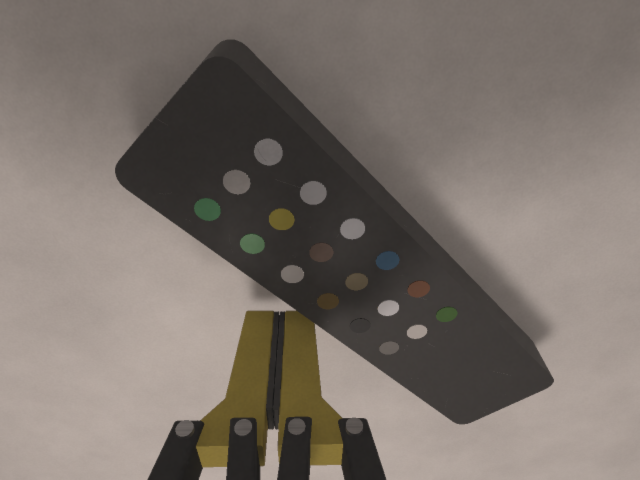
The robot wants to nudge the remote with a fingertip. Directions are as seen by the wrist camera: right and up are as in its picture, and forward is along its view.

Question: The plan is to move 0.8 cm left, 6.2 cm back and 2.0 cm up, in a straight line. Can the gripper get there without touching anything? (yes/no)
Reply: no
